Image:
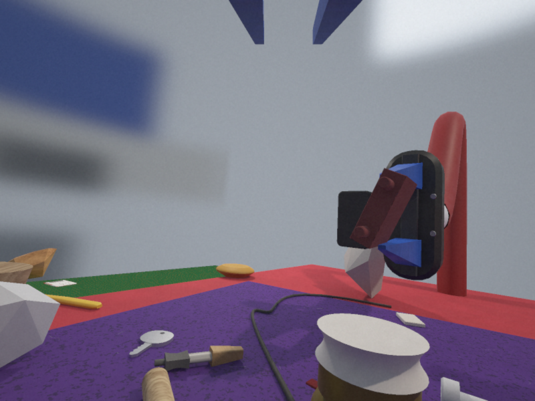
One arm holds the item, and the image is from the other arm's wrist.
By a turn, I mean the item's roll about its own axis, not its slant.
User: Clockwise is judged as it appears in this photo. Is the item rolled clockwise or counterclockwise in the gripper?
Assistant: Clockwise
